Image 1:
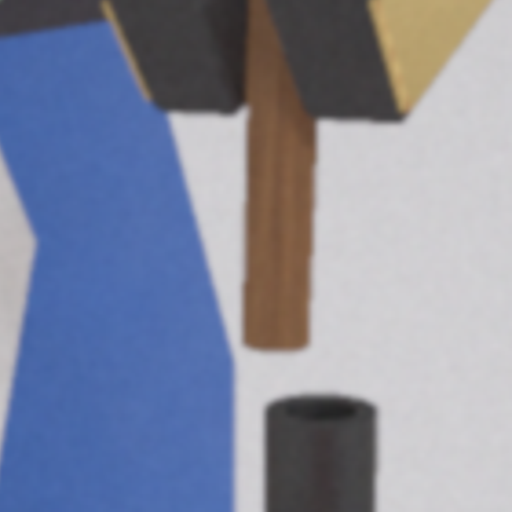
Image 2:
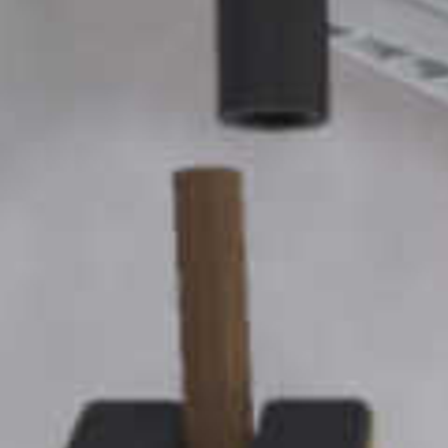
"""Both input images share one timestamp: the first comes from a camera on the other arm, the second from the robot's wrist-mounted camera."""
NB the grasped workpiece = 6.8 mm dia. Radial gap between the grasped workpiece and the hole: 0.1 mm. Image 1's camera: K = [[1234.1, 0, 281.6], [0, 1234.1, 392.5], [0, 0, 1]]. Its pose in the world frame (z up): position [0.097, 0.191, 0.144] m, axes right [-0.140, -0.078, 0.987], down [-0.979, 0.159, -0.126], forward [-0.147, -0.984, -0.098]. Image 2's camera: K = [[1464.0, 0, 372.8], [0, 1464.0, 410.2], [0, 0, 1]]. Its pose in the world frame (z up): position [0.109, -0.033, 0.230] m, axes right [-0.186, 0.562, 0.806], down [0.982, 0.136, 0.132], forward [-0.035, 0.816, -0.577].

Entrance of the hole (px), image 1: [321, 409]
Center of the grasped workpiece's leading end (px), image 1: [275, 344]
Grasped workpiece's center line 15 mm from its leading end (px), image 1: [280, 191]
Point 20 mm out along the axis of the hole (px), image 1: [323, 200]
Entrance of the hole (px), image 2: [273, 120]
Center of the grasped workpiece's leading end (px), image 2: [207, 173]
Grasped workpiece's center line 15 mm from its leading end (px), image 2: [214, 327]
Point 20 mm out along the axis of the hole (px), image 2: [274, 324]
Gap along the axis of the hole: 5 mm
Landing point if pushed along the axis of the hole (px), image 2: [206, 118]
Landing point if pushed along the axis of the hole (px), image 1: [275, 395]
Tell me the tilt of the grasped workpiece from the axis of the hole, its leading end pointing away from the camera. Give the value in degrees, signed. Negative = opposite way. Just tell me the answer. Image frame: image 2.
0.2
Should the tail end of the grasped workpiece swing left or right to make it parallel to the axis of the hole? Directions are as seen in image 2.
Left
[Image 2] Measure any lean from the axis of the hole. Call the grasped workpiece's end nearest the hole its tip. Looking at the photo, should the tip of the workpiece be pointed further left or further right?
It should be pointed further right.
